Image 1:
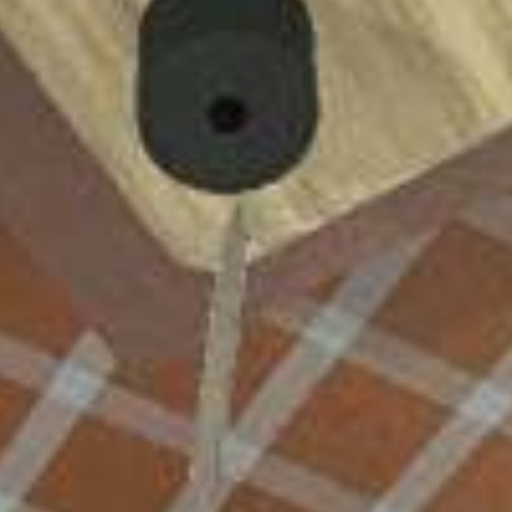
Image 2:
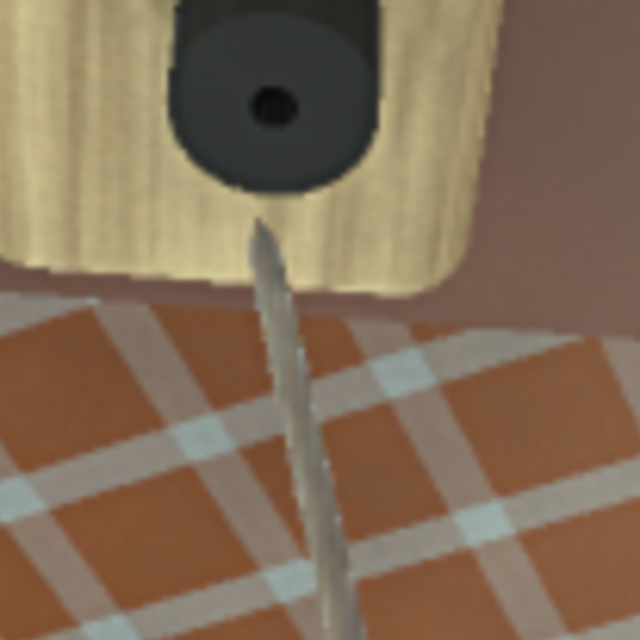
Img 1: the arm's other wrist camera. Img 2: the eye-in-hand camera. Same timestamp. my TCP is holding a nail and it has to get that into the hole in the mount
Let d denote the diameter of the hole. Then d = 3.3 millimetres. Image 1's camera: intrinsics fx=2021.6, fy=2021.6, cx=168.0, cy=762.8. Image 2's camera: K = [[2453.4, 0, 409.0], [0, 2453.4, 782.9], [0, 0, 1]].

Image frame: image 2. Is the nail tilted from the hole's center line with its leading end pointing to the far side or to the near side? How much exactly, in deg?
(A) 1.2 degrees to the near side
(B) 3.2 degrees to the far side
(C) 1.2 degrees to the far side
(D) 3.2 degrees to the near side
B
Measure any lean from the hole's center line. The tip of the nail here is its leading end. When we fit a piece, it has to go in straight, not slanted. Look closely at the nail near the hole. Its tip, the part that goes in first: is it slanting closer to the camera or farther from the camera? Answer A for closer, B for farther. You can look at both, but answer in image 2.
B
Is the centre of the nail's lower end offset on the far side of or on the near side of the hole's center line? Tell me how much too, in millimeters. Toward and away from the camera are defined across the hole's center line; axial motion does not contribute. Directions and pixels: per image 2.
Near side, 0.2 mm
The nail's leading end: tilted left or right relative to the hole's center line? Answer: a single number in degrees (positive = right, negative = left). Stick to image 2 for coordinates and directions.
-9.2
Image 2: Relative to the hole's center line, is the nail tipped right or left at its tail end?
Right
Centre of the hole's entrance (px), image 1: (227, 115)
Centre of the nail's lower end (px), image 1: (239, 207)
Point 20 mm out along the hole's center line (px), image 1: (233, 266)
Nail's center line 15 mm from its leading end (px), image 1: (220, 351)
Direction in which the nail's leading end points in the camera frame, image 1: [0.11, -0.83, 0.54]
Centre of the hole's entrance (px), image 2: (273, 107)
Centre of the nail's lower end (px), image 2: (257, 220)
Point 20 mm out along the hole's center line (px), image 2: (262, 292)
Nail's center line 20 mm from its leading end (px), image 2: (298, 412)
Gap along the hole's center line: 12.9 mm
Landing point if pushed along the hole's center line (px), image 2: (264, 104)
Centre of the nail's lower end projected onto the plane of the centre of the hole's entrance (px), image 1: (235, 113)
